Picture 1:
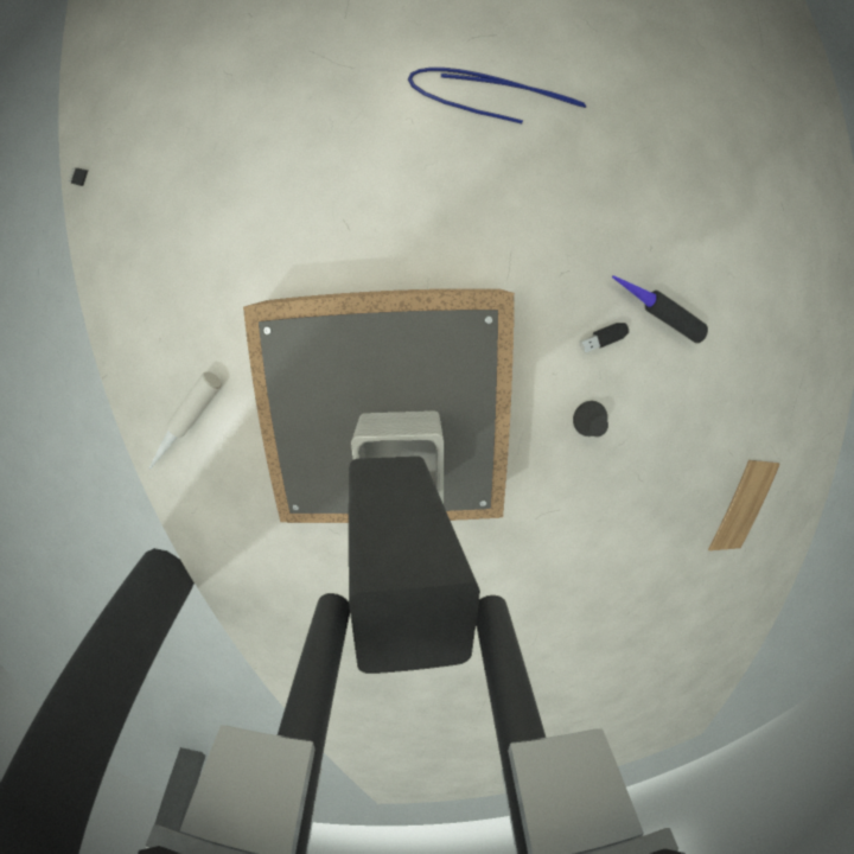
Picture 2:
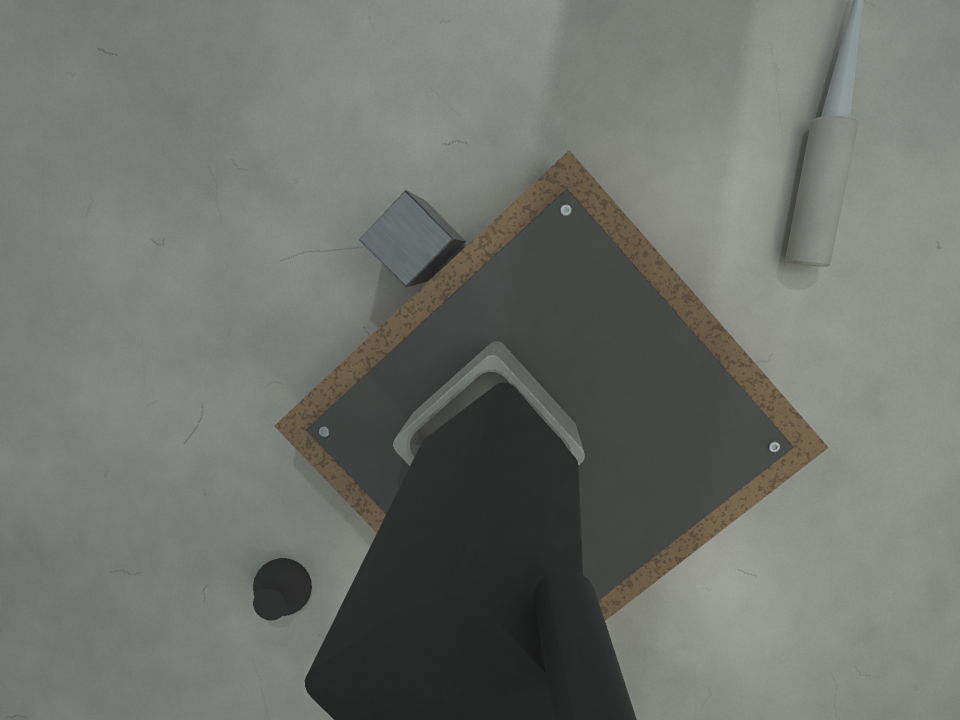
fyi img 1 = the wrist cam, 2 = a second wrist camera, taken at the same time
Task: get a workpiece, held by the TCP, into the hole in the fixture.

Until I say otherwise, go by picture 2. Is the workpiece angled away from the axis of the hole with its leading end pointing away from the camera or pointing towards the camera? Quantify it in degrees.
towards, 9°
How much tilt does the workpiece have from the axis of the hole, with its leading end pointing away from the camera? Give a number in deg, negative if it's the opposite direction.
-9
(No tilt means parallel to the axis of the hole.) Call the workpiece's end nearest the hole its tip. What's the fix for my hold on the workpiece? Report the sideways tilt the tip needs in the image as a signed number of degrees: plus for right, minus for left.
-2°
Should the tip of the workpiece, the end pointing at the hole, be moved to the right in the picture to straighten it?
No
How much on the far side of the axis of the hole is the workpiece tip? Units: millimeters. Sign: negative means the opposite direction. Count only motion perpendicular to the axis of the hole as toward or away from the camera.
-3.5
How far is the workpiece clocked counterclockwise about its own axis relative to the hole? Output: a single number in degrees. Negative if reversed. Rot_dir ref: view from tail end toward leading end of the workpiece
-3
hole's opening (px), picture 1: x=399, y=476
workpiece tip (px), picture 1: x=387, y=491
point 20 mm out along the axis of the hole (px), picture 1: x=397, y=496
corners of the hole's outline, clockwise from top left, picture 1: x=357, y=442, x=437, y=440, x=438, y=507, x=364, y=509
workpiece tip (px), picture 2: x=498, y=456
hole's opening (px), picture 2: x=488, y=450
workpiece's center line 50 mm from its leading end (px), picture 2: x=477, y=551
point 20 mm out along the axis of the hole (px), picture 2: x=484, y=470
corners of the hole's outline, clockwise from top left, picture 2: x=401, y=444, x=492, y=364, x=575, y=456, x=484, y=532
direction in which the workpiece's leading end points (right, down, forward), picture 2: [0.12, -0.30, 0.95]
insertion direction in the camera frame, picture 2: [0.07, -0.16, 0.98]
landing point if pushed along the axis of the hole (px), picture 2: x=500, y=442
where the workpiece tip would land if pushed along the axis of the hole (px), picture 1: x=389, y=476
